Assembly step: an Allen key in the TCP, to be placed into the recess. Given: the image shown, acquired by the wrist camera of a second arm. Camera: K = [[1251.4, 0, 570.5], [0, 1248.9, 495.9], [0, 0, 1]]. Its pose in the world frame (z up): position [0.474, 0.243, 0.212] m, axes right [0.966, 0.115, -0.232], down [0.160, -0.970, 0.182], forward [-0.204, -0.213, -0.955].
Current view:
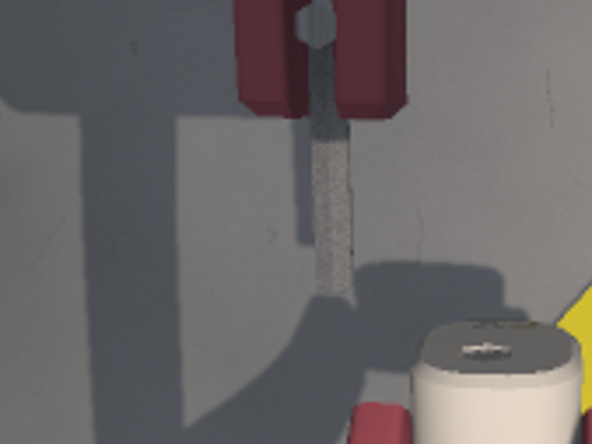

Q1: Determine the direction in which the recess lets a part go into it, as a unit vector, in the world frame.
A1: [0.04, -0.97, -0.22]

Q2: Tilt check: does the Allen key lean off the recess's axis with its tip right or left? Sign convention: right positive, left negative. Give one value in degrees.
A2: -1

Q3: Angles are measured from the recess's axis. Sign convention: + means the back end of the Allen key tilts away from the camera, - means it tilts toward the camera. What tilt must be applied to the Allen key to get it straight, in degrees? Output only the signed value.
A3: -7

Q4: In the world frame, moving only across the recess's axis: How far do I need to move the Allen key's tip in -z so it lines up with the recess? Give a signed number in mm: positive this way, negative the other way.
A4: -19.4

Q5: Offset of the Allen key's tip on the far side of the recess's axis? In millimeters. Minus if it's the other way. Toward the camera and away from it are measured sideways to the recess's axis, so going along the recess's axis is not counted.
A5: 28.7

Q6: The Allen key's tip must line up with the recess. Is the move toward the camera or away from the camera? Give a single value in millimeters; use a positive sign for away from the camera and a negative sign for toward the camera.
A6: -28.7

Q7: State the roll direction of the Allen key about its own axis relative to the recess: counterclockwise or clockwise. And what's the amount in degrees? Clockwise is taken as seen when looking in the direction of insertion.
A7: Hard to tell from this view: probably between 25° clockwise and 16° counterclockwise. A closer look or another angle would help.

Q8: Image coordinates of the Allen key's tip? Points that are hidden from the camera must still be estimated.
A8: (335, 289)

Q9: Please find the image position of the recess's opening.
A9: (486, 352)

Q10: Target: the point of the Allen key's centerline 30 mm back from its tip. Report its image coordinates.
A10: (327, 56)

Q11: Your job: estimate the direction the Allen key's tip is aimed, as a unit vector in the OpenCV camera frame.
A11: [-0.02, 0.95, 0.30]

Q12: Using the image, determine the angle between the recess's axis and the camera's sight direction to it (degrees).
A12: 72°

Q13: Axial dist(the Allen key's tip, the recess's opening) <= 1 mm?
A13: Yes

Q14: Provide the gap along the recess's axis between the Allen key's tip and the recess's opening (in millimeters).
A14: 0.4 mm

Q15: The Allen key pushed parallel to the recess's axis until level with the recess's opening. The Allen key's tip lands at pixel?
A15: (335, 292)
